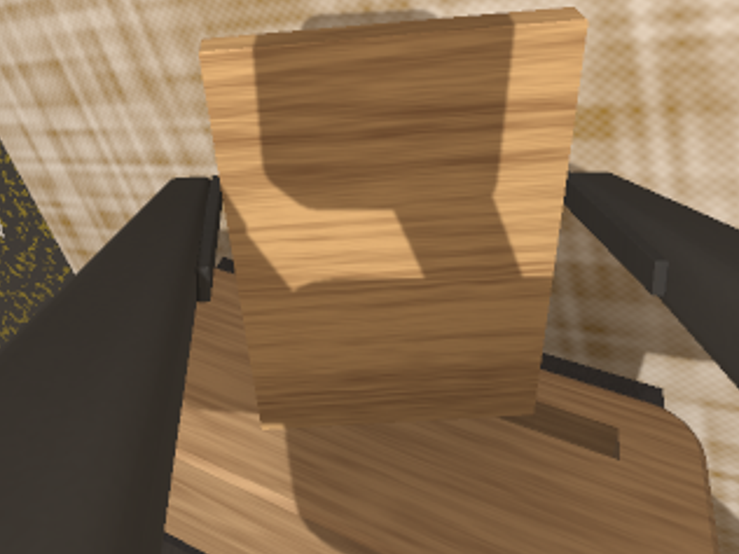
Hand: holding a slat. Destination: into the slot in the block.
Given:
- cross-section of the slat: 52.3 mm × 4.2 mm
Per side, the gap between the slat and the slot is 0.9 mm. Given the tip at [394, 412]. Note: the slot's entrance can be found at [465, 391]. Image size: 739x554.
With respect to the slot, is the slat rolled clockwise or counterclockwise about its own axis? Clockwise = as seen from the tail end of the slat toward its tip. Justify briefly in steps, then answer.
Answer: Across its tip, its midline runs from [261, 419] to [529, 404]
Matched to the slot, that would run from [272, 367] to [538, 465]
So it's rolled about 24° counterclockwise
So: counterclockwise
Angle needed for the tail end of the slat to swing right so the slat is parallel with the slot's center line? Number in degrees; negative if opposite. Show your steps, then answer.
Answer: Tip at [394, 412]
50 mm back along its center line: [391, 222]
If it were straight, that would be at [389, 223]
The difference has a component of 1.2 px right
At about 6.32 px/mm, that's 1.2 / 6.32 = 0.2 mm
Its tail end leans asin(0.2 / 50) = 0° that way
So: 0
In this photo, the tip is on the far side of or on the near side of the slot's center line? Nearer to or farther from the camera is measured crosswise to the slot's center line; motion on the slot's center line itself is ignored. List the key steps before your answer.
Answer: Tip at [394, 412], slot at [465, 391]
Gap along the axis ≈ 0.3 mm
Pushed straight in, it lands at [394, 412]
Its miss has a component of 33.7 px to the near side
Scale that way ≈ 5.0 px/mm
Offset = 33.7 / 5.0 = 6.7 mm
So: near side
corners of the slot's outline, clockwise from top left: [340, 336], [618, 428], [619, 460], [332, 360]
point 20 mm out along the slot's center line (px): [469, 324]
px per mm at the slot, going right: 5.3
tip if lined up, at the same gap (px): [465, 390]
